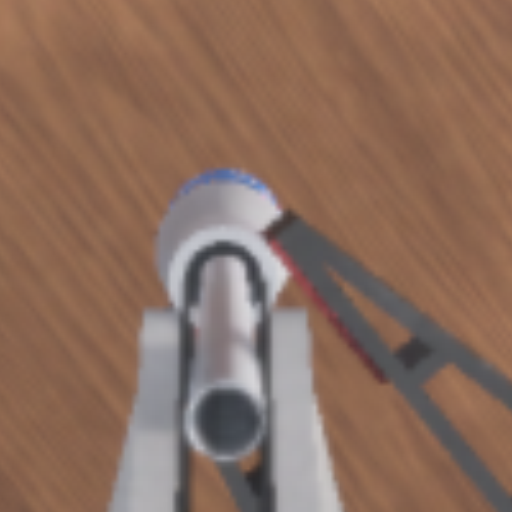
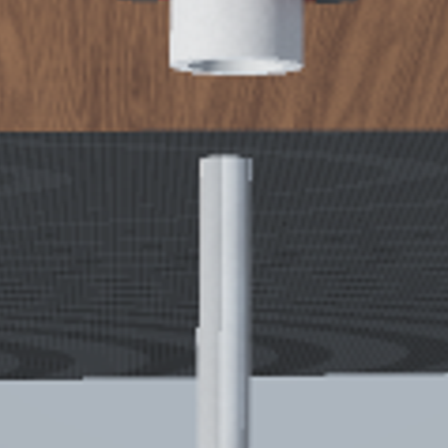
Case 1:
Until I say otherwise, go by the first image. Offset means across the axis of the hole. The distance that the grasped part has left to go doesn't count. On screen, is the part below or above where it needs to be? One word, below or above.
above
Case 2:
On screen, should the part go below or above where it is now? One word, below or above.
below
